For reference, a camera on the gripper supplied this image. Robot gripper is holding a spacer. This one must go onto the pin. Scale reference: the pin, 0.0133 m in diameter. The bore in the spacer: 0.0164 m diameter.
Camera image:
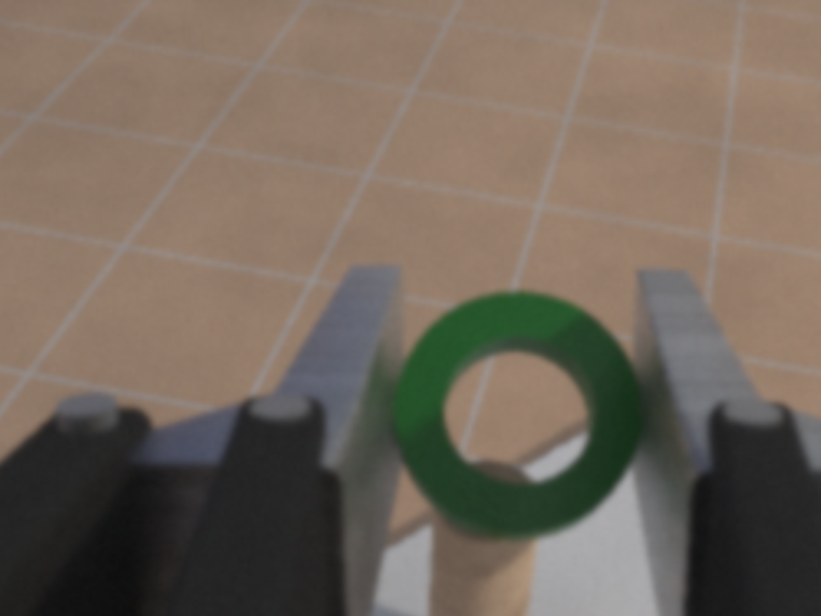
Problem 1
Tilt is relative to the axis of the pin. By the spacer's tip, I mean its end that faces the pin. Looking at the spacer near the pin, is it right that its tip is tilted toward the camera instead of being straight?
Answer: No
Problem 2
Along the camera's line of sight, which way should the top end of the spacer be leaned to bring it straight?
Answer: Away from the camera
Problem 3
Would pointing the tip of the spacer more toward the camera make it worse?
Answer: No
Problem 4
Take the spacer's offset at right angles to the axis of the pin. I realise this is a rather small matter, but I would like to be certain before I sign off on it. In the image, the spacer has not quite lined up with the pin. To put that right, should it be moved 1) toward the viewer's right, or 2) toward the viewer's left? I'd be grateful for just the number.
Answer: 2
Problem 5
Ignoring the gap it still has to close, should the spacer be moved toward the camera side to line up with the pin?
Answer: No
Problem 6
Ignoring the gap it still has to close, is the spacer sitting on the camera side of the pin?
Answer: Yes
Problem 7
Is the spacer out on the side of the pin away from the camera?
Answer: No
